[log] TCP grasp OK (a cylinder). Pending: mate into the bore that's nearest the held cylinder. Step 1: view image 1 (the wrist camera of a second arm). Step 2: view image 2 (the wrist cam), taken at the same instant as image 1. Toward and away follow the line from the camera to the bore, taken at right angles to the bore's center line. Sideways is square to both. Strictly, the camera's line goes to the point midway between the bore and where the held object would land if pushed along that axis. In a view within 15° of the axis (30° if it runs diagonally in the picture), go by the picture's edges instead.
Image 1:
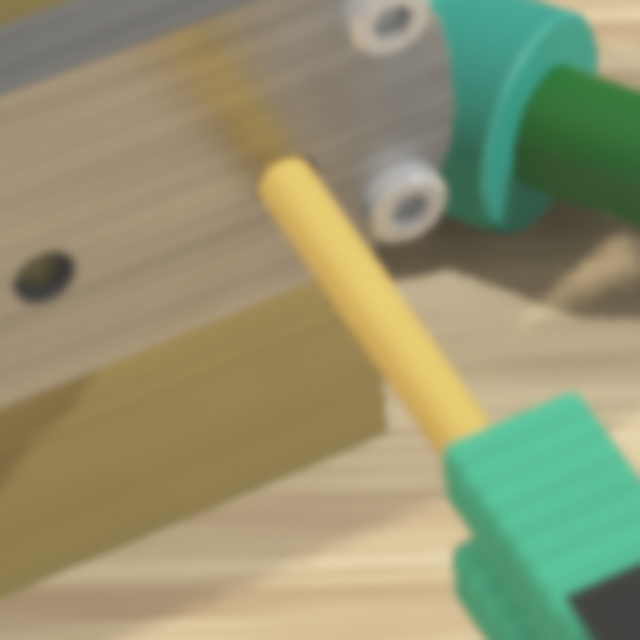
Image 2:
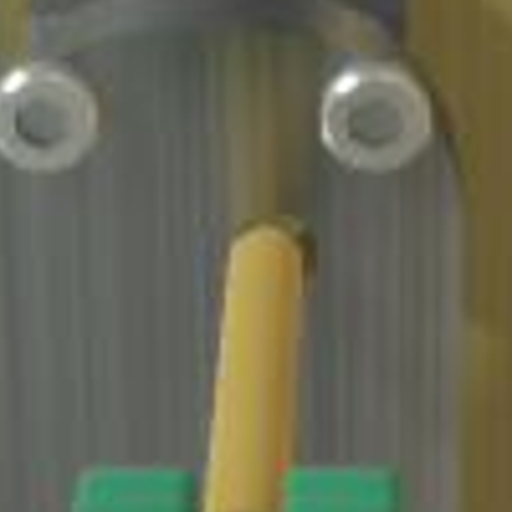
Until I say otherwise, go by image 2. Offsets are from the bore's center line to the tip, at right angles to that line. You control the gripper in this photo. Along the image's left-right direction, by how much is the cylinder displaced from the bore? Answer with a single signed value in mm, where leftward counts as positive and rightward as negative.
+1 mm
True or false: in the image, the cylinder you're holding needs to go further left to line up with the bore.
False
